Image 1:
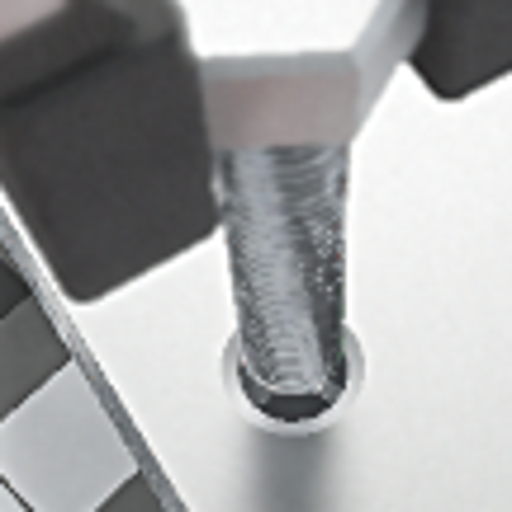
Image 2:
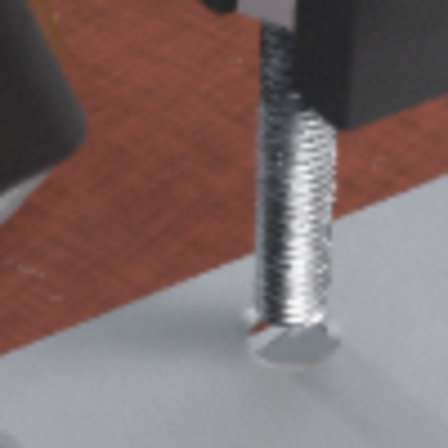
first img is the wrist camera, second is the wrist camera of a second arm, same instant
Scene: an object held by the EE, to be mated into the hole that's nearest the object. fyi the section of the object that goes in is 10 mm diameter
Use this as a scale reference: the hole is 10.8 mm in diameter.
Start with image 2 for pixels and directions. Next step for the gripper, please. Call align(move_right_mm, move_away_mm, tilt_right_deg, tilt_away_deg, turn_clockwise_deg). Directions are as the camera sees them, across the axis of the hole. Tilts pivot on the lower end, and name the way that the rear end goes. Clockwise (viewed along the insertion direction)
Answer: align(0.0, 0.0, 0, 0, 0)
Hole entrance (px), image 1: (292,366)
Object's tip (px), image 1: (291,347)
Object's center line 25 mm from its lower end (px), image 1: (285,224)
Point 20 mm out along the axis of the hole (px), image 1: (288,278)
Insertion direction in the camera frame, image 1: [0.08, 0.43, 0.90]
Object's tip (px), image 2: (290,305)
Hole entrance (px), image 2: (288,332)
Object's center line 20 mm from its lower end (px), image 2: (295,188)
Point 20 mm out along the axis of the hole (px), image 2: (293,217)
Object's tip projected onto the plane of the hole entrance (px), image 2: (288,332)
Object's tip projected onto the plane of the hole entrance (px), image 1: (292,366)
